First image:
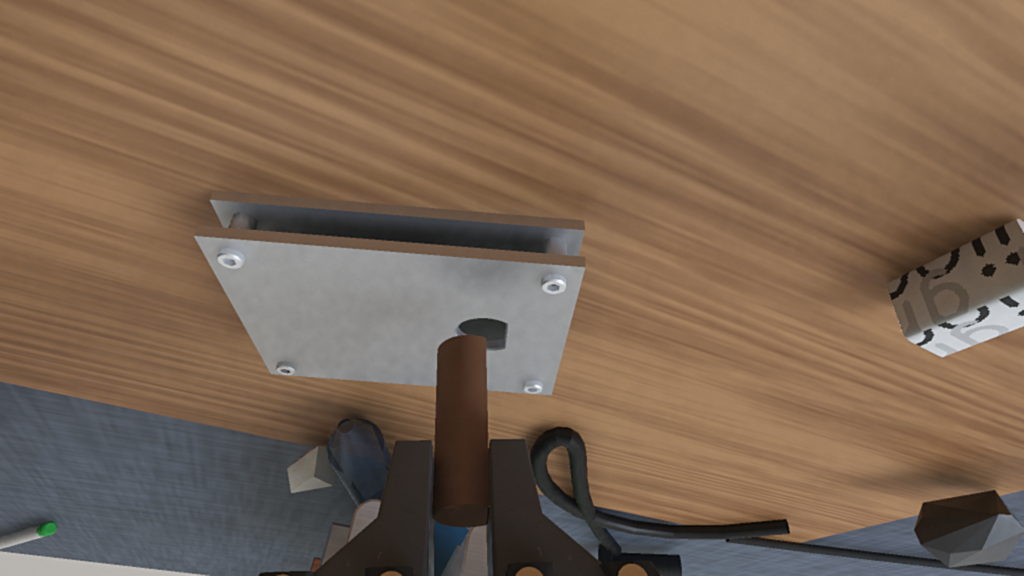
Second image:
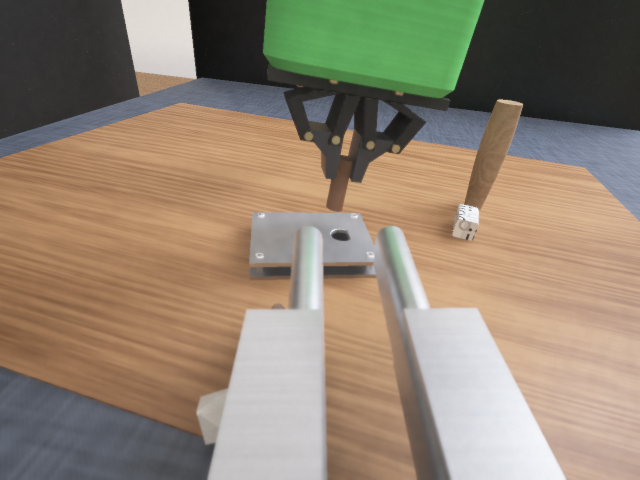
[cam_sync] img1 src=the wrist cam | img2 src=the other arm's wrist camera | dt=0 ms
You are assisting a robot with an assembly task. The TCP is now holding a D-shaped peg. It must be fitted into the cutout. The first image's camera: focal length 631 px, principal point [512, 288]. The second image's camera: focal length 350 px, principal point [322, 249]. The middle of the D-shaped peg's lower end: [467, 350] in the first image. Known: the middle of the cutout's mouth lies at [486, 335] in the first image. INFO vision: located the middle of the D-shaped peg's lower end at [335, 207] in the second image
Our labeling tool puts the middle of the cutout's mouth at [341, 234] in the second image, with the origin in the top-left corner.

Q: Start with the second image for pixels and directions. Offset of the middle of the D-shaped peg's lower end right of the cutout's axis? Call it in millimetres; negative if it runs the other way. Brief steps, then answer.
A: Leading end at [335, 207], cutout at [341, 234]
Gap along the axis ≈ 11.9 mm
Pushed straight in, it lands at [333, 223]
Its miss has a component of 9.6 px left
Scale that way ≈ 1.54 px/mm
Offset = 9.6 / 1.54 = 6.2 mm
Answer: -6.2
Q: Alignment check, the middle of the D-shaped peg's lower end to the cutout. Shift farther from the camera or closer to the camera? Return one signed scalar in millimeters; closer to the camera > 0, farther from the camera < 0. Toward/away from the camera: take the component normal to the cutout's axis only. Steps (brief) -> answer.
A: The second image: leading end at [335, 207], cutout at [341, 234]
The first image: leading end at [467, 350], cutout at [486, 335]
Let g be the gap along the axis, d the offset away from the second image's camera, and s the offset to the right in the second image
s ≈ -6.3 mm
In the second image it looks 16.7 mm out along the axis: 0.85 g + 0.52 d + 0.01 s = 16.7
In the first image it looks 3.3 mm out along the axis: 0.86 g - 0.49 d + 0.11 s = 3.3
Solving: g = 11.9 mm, d = 12.8 mm
Answer: 12.8
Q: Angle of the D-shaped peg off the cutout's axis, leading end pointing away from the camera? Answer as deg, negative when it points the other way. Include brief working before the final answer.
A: Leading end at [335, 207]
30 mm back along its center line: [344, 162]
If it were straight, that would be at [340, 163]
The difference has a component of 1.1 px farther from the camera
At about 0.58 px/mm, that's 1.1 / 0.58 = 1.9 mm
Its tail end leans asin(1.9 / 30) = 4° that way, so its leading end points closer to the camera
Answer: -4
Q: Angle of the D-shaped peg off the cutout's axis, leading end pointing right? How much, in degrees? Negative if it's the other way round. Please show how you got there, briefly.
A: Leading end at [335, 207]
30 mm back along its center line: [344, 162]
If it were straight, that would be at [340, 163]
The difference has a component of 4.2 px right
At about 1.66 px/mm, that's 4.2 / 1.66 = 2.5 mm
Its tail end leans asin(2.5 / 30) = 5° that way, so its leading end points left
Answer: -5
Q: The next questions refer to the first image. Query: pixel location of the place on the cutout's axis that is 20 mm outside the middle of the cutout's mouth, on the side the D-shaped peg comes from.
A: [479, 416]
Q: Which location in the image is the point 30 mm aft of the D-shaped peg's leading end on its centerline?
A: [468, 500]
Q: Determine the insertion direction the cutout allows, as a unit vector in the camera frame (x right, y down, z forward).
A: [0.05, -0.82, 0.57]
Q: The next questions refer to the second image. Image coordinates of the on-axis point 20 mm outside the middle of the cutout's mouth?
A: [345, 206]
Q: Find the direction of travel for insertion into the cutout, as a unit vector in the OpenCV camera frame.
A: [-0.08, 0.82, 0.56]
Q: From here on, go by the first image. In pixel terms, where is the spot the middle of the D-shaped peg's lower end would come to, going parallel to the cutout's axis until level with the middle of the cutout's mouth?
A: [473, 300]
